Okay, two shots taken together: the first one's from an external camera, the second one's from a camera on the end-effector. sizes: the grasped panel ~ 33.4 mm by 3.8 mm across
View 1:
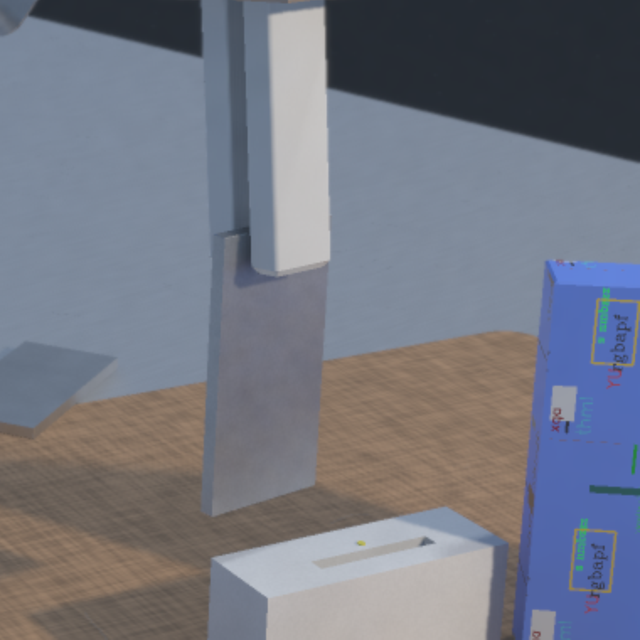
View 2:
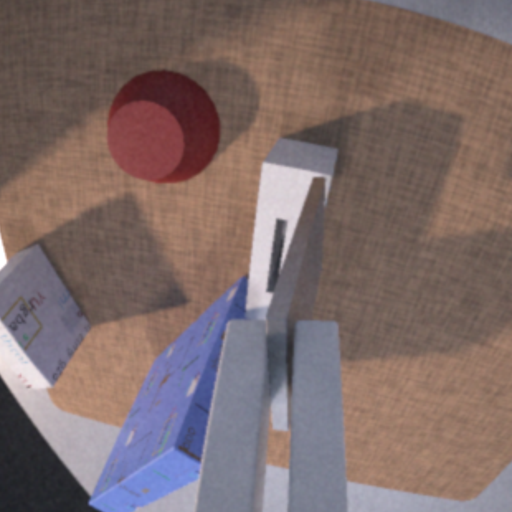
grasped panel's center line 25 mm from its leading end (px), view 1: (263, 401)
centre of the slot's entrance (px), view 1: (374, 552)
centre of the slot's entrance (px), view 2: (276, 258)
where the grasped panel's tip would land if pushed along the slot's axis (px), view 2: (322, 207)
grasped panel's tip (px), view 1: (258, 498)
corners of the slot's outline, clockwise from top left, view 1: (310, 561), (425, 536), (436, 542), (321, 568)
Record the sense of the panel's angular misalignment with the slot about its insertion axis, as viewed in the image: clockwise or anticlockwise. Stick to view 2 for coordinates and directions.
anticlockwise
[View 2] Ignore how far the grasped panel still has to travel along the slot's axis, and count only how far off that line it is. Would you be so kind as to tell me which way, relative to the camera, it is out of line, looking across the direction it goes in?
Toward the camera
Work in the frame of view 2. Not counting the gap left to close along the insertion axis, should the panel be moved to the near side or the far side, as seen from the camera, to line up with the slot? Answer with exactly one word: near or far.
far
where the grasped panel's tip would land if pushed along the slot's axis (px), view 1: (255, 549)
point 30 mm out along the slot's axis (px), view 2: (258, 306)
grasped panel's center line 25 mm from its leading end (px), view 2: (307, 265)
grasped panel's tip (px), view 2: (318, 224)
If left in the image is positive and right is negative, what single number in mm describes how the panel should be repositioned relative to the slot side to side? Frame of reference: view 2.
+10.2 mm
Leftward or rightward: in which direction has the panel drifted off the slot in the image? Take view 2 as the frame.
Rightward
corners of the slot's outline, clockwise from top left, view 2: (276, 218), (288, 220), (276, 294), (265, 292)
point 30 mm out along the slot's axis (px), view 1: (382, 436)
